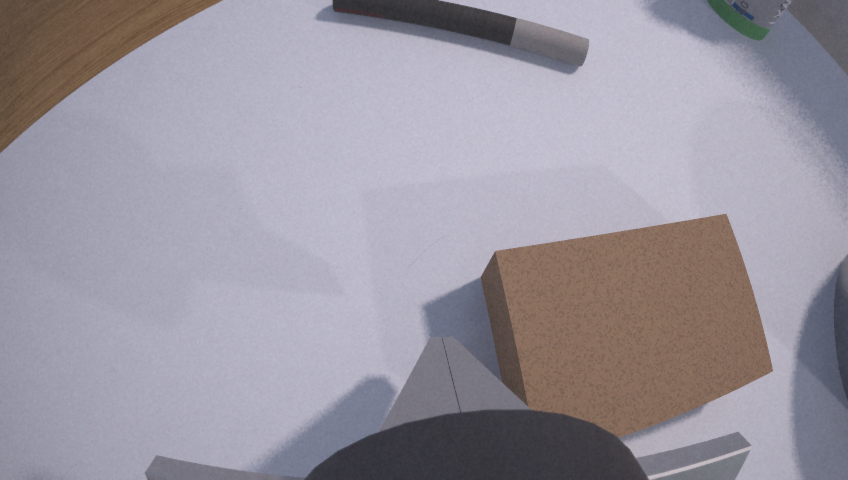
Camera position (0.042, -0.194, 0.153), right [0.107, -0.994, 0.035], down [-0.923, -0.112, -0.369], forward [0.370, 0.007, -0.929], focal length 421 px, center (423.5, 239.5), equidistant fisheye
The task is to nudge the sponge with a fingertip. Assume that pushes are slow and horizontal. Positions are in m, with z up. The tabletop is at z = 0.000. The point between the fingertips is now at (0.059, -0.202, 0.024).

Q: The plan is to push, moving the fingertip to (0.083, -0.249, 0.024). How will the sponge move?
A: It slides, and turns clockwise by about 10° (seen from above).
